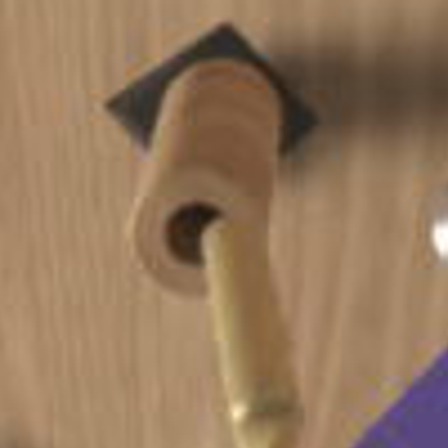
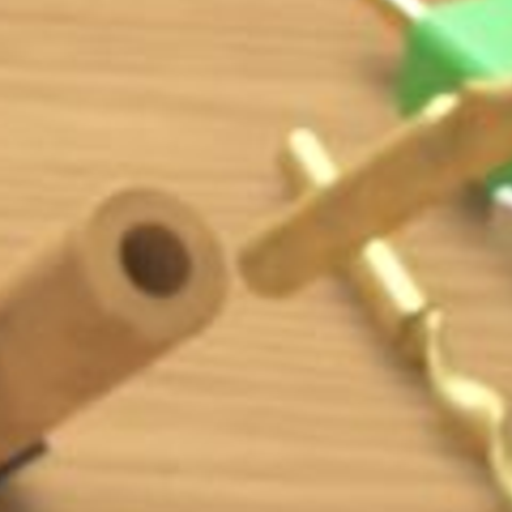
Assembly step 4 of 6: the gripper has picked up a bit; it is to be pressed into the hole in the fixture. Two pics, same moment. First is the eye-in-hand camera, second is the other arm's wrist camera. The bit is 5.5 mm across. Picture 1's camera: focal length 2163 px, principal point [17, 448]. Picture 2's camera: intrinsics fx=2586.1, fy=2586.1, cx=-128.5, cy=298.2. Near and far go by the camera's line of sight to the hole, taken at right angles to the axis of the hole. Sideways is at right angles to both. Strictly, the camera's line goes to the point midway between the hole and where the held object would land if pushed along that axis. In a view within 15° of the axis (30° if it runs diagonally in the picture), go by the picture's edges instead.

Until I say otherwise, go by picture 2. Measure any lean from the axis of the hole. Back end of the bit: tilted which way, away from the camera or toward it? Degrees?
Toward the camera, 11°
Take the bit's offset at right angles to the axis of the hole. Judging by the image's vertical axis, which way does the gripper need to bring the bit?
Up
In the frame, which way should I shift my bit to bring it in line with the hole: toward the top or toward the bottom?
top
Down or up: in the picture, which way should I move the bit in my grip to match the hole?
up
